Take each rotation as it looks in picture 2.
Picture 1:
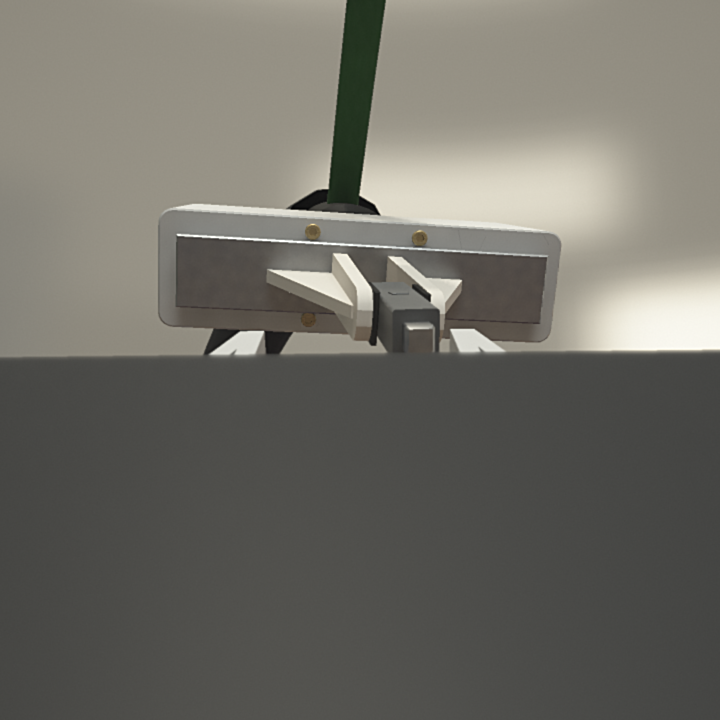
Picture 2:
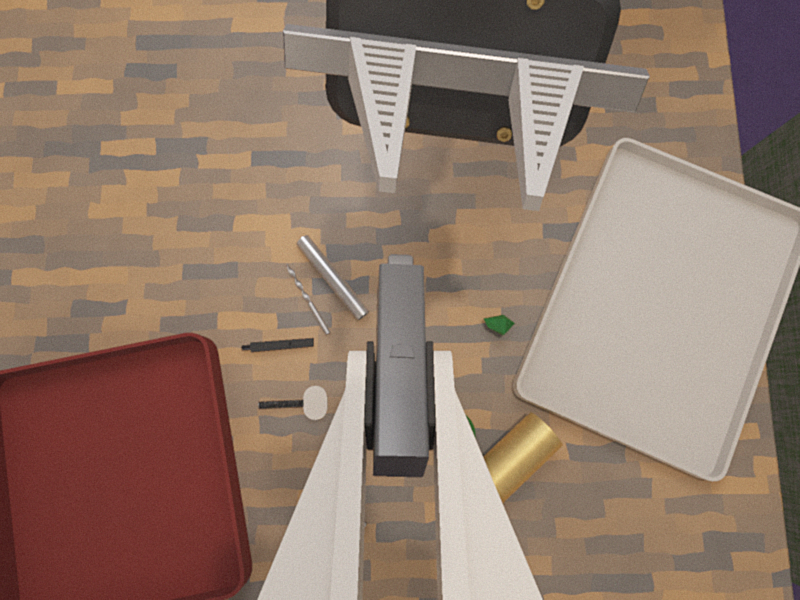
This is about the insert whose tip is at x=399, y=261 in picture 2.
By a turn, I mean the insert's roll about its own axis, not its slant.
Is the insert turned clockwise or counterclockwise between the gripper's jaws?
Clockwise

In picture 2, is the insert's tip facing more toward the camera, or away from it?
Away

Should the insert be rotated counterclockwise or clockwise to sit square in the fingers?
Counterclockwise

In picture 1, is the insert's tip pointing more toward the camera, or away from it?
Toward
